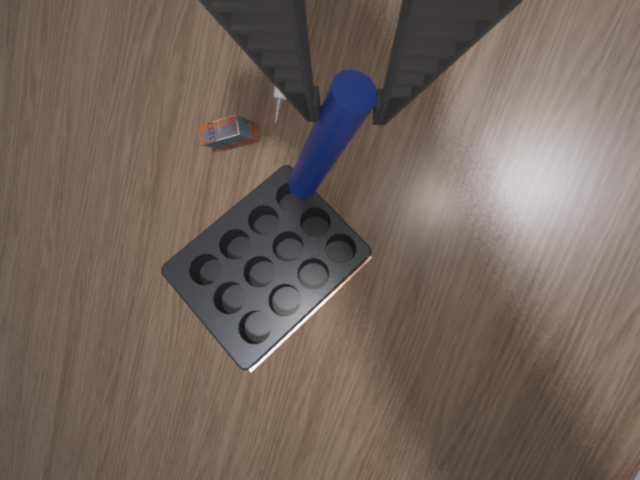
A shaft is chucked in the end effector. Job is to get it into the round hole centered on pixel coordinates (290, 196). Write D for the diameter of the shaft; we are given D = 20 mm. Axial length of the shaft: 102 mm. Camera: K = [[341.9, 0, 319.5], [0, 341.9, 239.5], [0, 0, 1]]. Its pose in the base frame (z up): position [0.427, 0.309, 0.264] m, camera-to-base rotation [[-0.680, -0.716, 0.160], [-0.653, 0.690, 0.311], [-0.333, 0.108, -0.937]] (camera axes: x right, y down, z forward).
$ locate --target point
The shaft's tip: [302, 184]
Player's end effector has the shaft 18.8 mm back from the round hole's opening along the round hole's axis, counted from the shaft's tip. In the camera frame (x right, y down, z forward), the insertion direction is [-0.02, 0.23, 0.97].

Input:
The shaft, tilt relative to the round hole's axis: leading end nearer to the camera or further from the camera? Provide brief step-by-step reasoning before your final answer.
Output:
Leading end at [302, 184]
50 mm back along its center line: [321, 150]
If it were straight, that would be at [299, 148]
The difference has a component of 3.1 px nearer to the camera
At about 1.67 px/mm, that's 3.1 / 1.67 = 1.9 mm
Its tail end leans asin(1.9 / 50) = 2° that way, so its leading end points further from the camera
So: further

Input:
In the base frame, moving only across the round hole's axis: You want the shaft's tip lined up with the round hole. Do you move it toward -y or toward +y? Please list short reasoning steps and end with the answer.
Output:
Move to the right ≈ -9.3 mm, along [-0.57, -0.72, -0.39]
Move further from the camera ≈ -0.1 mm, along [0.82, -0.50, -0.27]
y: -9.3 × -0.72 + -0.1 × -0.5 = 6.7 mm
So: +y

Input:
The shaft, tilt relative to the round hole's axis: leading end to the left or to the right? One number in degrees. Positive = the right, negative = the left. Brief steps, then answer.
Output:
Leading end at [302, 184]
50 mm back along its center line: [321, 150]
If it were straight, that would be at [299, 148]
The difference has a component of 21.7 px to the right
At about 1.83 px/mm, that's 21.7 / 1.83 = 11.9 mm
Its tail end leans asin(11.9 / 50) = 14° that way, so its leading end points to the left
So: -14

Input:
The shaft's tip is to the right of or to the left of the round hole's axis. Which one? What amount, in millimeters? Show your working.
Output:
Leading end at [302, 184], round hole at [290, 196]
Gap along the axis ≈ 18.8 mm
Pushed straight in, it lands at [303, 194]
Its miss has a component of 12.7 px to the right
Scale that way ≈ 1.35 px/mm
Offset = 12.7 / 1.35 = 9.4 mm
So: 9.4 mm right

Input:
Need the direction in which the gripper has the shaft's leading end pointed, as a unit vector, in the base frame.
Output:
[0.17, 0.61, -0.77]

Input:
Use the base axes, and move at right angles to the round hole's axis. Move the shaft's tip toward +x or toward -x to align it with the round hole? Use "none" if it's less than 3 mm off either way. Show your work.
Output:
Move to the right ≈ -9.3 mm, along [-0.57, -0.72, -0.39]
Move further from the camera ≈ -0.1 mm, along [0.82, -0.50, -0.27]
x: -9.3 × -0.57 + -0.1 × 0.82 = 5.2 mm
So: +x

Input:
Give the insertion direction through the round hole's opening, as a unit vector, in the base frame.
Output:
[0.00, 0.47, -0.88]

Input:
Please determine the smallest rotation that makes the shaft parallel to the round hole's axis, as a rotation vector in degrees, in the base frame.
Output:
[-10, 8, 5]

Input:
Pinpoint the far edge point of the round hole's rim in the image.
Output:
[289, 182]

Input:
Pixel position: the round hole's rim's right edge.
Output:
[305, 194]

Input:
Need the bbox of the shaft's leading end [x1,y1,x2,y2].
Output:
[288, 171, 316, 198]

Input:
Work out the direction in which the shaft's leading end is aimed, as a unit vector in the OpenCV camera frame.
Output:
[-0.26, 0.22, 0.94]

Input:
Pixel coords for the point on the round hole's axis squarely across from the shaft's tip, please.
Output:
[289, 186]
